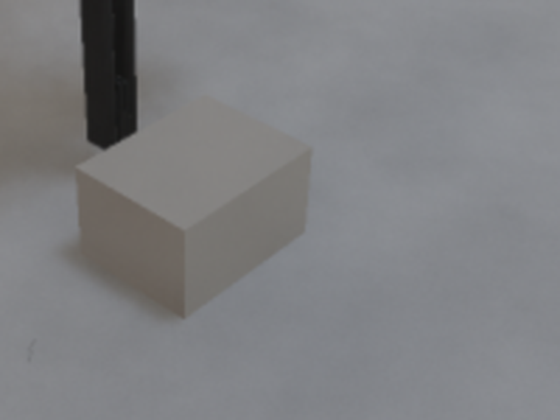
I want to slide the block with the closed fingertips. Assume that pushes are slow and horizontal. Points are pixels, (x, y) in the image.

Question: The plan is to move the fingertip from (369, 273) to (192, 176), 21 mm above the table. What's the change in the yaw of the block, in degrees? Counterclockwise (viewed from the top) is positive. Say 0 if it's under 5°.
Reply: 0
